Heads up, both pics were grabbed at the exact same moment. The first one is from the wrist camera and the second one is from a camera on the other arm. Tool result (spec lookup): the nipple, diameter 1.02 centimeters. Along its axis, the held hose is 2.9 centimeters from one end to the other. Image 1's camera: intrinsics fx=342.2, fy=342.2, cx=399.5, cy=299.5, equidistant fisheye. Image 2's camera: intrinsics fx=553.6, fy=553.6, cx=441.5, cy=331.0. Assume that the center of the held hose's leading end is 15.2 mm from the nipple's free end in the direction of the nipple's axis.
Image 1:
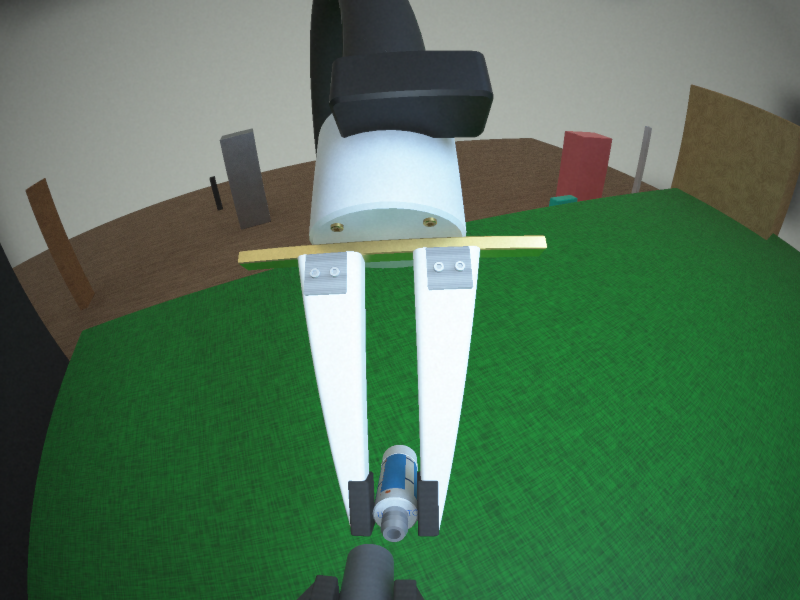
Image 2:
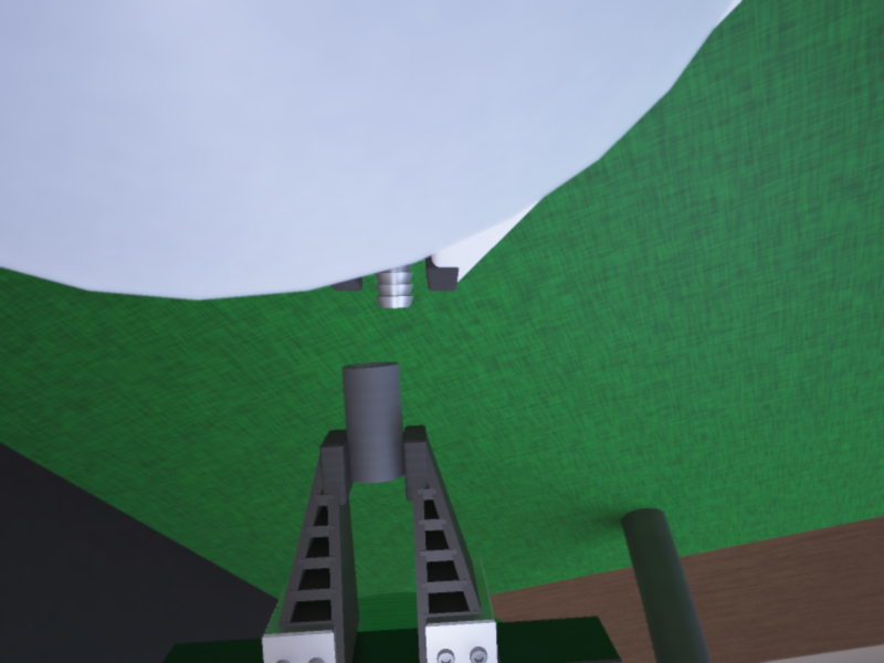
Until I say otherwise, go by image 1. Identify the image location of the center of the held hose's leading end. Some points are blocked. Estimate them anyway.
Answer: [370, 560]
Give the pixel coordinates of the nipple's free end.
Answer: [393, 534]
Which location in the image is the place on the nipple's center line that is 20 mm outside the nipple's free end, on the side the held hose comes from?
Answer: [390, 570]
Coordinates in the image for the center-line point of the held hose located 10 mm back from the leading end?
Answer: [368, 579]
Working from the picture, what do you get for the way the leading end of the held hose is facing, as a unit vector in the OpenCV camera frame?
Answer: [-0.02, 0.08, 1.00]
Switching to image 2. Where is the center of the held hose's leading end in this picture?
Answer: [370, 364]
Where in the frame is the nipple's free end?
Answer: [394, 306]
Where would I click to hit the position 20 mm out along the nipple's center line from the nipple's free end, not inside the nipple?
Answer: [396, 381]
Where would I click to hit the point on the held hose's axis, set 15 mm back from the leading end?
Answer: [374, 420]
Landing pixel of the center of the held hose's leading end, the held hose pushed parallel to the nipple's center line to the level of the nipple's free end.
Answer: [368, 307]
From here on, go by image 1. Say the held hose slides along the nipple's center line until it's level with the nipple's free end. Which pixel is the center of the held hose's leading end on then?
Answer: [374, 533]
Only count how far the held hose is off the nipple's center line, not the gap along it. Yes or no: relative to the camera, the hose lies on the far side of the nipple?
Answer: Yes
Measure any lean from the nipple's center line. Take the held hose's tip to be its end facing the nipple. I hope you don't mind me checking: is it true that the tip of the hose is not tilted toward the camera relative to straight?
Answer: Yes
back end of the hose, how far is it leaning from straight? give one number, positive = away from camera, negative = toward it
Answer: -5°
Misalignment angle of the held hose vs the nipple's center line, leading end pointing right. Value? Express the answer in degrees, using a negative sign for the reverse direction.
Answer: -2
